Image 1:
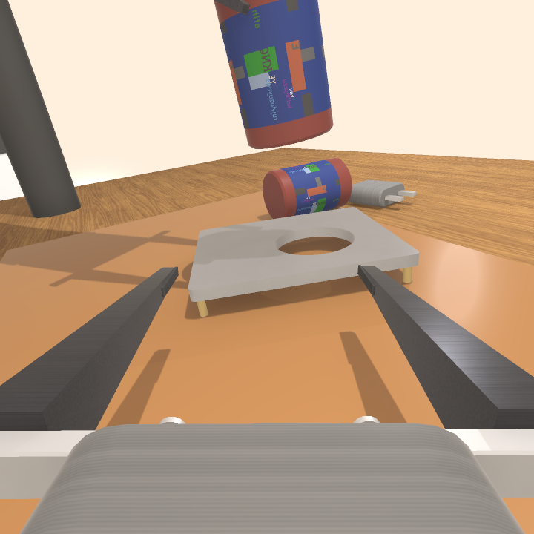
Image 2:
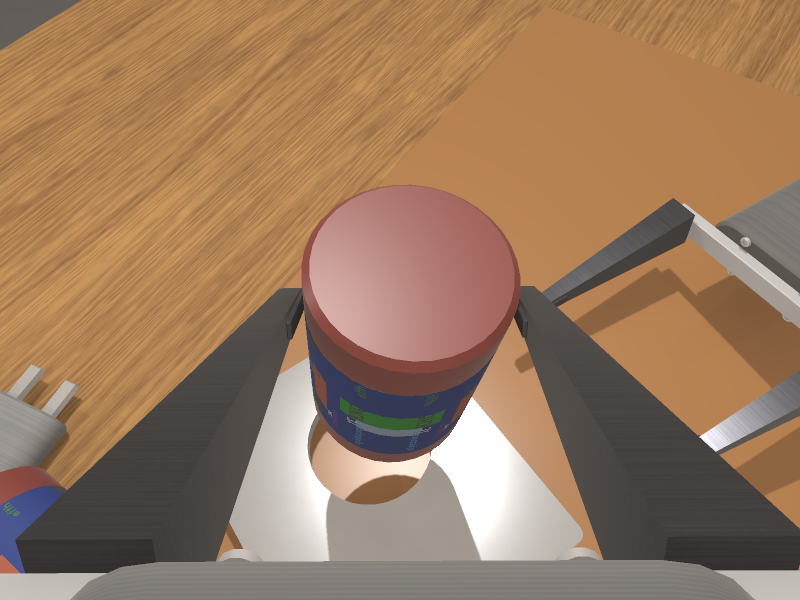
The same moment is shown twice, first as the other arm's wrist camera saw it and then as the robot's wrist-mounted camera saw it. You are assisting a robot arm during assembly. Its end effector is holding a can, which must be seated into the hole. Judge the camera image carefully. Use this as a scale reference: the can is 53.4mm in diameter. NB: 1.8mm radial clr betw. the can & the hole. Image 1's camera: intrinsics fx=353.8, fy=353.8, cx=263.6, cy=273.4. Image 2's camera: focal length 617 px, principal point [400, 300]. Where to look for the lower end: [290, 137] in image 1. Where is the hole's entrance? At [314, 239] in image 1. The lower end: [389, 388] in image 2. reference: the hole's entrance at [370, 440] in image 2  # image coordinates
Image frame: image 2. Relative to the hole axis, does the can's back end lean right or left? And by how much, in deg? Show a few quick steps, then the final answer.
Lower end at [389, 388]
50 mm back along its center line: [401, 324]
If it were straight, that would be at [384, 315]
The difference has a component of 16.3 px right
At about 3.52 px/mm, that's 16.3 / 3.52 = 4.6 mm
Its back end leans asin(4.6 / 50) = 5° that way, so its lower end points left
Final answer: 5 degrees right
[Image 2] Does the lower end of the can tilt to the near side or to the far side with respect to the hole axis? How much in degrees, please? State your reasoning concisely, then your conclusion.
Lower end at [389, 388]
50 mm back along its center line: [401, 324]
If it were straight, that would be at [384, 315]
The difference has a component of 10.6 px to the near side
At about 3.03 px/mm, that's 10.6 / 3.03 = 3.5 mm
Its back end leans asin(3.5 / 50) = 4° that way, so its lower end points to the far side
Final answer: 4 degrees to the far side
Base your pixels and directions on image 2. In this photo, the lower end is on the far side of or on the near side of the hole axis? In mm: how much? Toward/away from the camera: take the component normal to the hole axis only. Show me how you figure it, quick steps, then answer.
Image 2: lower end at [389, 388], hole at [370, 440]
Image 1: lower end at [290, 137], hole at [314, 239]
Let g be the gap along the axis, d the offset away from image 2's camera, and s the offset to the right in image 2
s ≈ 10.0 mm
In image 2 it looks 16.7 mm out along the axis: 0.34 g + 0.94 d - 0.05 s = 16.7
In image 1 it looks 64.3 mm out along the axis: 0.94 g - 0.09 d - 0.33 s = 64.3
Solving: g = 71.2 mm, d = -7.5 mm
Final answer: 7.5 mm to the near side
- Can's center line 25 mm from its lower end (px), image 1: [282, 93]
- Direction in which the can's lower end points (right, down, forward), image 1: [0.22, 0.86, 0.46]
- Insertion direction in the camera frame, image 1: [0.13, 0.90, 0.42]
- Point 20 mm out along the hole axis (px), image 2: [367, 425]
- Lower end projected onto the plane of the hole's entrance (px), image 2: [393, 453]
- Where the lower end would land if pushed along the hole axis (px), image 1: [300, 244]
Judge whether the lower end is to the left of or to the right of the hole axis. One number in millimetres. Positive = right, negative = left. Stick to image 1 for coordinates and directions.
-10.0
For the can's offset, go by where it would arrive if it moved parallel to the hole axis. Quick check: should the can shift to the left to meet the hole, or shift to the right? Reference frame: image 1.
It should shift to the right.
